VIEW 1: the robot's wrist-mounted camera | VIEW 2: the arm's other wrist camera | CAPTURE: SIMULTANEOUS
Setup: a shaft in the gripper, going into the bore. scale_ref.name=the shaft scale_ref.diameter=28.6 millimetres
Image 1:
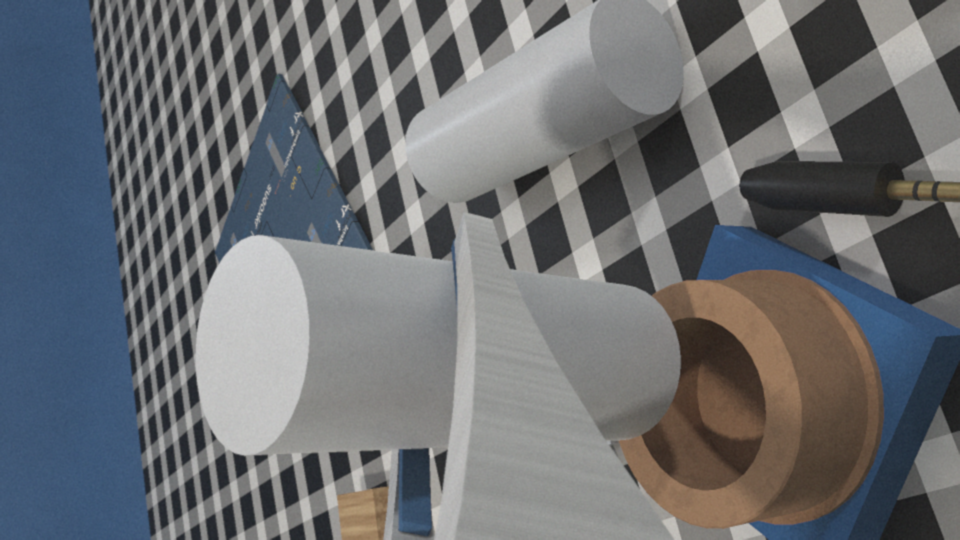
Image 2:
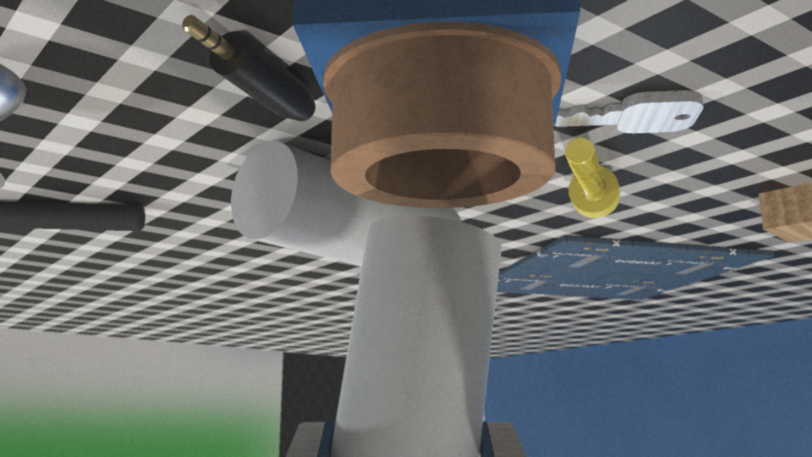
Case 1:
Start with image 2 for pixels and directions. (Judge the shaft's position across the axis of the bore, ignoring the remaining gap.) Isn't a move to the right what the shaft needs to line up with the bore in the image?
Yes

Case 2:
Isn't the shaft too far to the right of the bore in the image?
No

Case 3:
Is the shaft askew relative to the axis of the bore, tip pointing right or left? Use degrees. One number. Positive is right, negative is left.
+8

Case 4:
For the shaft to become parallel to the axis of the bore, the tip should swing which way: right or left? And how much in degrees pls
Left, 8°

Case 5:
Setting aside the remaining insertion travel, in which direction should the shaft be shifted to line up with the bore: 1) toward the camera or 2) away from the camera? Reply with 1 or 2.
1

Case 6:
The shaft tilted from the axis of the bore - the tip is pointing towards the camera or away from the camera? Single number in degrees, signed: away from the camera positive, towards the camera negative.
+4

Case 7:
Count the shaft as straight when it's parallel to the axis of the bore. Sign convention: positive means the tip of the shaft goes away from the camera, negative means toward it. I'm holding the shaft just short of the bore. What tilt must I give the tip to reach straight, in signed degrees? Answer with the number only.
-4
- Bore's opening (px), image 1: (695, 403)
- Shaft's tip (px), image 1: (615, 361)
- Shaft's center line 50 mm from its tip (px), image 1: (405, 351)
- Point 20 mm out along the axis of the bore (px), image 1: (615, 411)
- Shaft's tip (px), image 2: (434, 240)
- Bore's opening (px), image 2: (442, 176)
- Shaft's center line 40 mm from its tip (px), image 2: (408, 431)
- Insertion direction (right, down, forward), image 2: [0.00, -0.96, 0.26]
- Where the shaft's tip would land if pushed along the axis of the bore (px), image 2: (433, 195)
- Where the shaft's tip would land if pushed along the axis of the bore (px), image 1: (653, 359)
